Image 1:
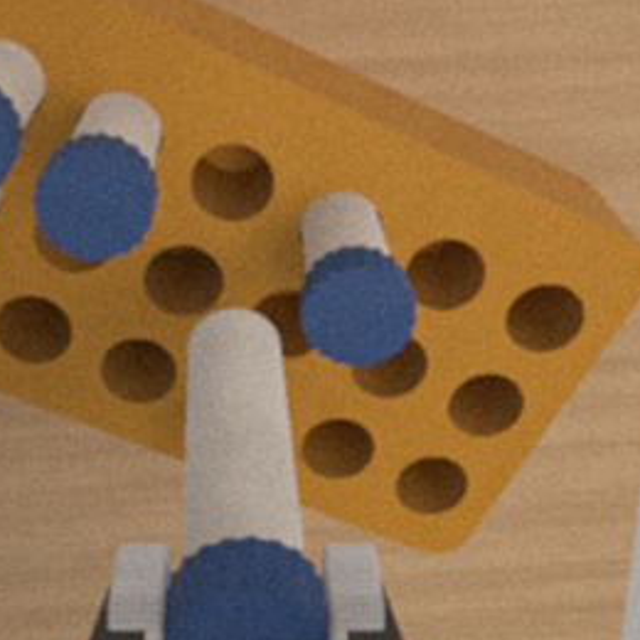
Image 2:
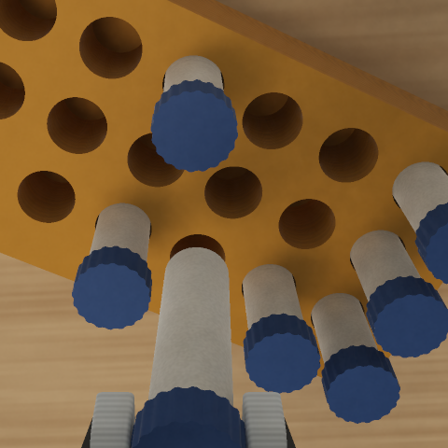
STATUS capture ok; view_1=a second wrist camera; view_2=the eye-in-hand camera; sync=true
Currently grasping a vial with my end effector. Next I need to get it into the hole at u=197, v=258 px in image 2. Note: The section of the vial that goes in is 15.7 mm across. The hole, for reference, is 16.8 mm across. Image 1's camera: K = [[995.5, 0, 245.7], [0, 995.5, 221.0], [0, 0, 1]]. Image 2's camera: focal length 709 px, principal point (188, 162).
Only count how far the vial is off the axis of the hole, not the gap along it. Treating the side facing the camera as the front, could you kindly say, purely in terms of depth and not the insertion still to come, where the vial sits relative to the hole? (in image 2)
In front of it
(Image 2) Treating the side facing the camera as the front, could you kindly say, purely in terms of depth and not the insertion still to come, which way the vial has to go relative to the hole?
Toward the back
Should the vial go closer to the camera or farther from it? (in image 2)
Farther
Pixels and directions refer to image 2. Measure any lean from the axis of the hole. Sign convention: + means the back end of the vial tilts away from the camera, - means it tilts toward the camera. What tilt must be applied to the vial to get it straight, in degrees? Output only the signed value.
+3
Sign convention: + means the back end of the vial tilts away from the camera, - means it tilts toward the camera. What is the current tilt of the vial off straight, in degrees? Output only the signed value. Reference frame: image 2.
-3
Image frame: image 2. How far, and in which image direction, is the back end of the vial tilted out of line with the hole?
2° to the left
